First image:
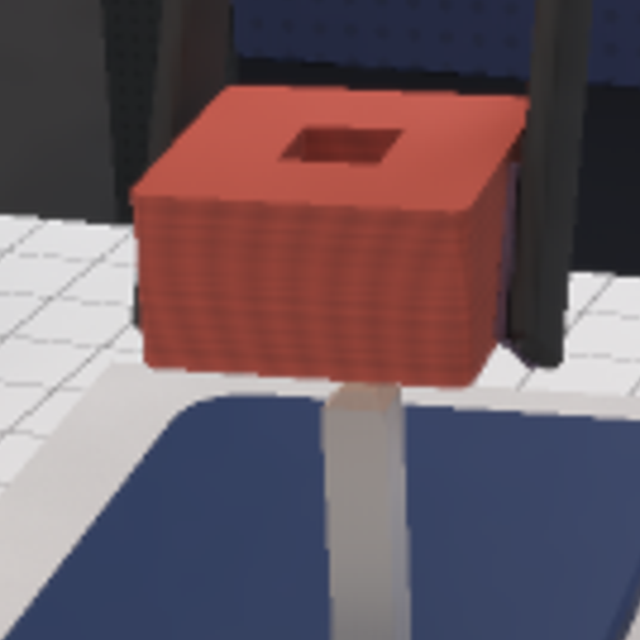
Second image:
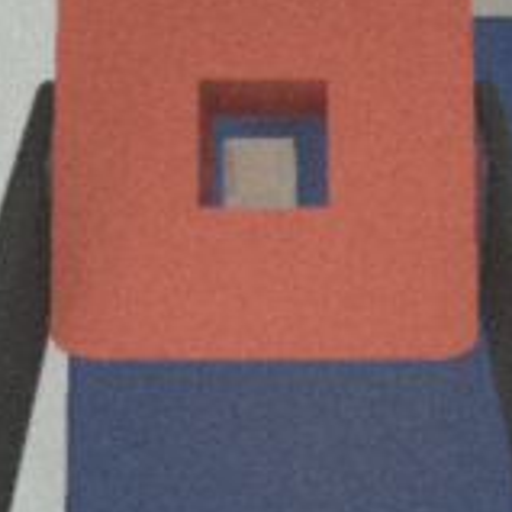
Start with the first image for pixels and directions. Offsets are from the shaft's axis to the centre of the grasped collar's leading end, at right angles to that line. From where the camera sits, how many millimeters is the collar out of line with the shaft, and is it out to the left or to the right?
1.1 mm, to the left

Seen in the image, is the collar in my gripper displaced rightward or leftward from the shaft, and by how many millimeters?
Leftward, 1.1 mm

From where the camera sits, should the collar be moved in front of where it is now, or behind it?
in front
